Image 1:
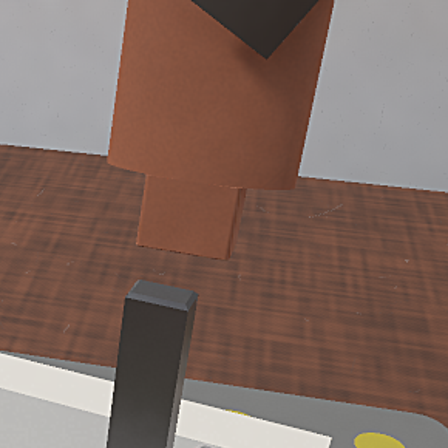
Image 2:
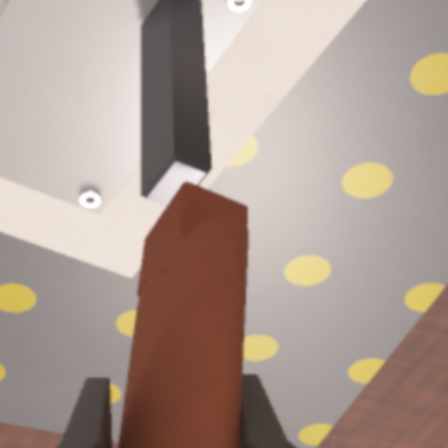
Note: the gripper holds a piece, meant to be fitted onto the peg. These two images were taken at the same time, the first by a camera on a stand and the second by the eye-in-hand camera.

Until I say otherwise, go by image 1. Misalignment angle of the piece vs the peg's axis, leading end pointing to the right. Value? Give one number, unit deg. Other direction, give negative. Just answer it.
-1
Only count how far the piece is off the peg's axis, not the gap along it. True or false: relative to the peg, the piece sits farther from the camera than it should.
False
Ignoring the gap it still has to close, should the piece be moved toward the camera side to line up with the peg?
No
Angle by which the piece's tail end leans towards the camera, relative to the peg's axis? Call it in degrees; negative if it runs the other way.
-6
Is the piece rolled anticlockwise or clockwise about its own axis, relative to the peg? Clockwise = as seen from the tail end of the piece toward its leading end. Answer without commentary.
anticlockwise
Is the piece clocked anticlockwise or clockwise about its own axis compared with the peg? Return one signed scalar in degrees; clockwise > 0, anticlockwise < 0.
-4
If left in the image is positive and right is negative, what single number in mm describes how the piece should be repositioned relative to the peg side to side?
+3 mm
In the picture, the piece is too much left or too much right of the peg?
Too much right
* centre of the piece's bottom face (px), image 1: (186, 244)
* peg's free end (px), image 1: (162, 291)
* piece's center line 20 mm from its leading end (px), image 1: (203, 142)
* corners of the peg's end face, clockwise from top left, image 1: (140, 279), (193, 291), (185, 304), (131, 292)
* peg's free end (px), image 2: (176, 185)
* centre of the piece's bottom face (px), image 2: (195, 223)
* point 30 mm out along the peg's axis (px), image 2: (179, 309)
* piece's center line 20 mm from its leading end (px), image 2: (187, 305)
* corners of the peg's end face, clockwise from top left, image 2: (175, 161), (205, 173), (176, 209), (146, 198)
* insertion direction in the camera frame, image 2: [0.00, -0.71, 0.70]
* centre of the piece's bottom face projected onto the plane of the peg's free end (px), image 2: (193, 176)
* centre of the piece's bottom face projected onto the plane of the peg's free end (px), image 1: (178, 298)
